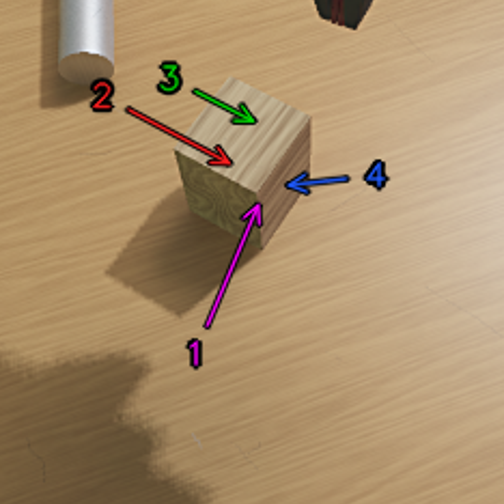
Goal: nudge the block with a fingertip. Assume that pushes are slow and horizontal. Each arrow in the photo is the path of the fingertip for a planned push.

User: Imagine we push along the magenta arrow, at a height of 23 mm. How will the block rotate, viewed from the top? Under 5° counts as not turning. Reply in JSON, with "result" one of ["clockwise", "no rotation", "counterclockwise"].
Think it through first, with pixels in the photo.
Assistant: The push goes from [207, 326] to [258, 205].
In the photo, it goes mostly up.
The center of mass is at [246, 165].
The push's line passes right of the center of mass.
Pushing up, right of the center of mass, turns it counterclockwise.
Answer: {"result": "counterclockwise"}
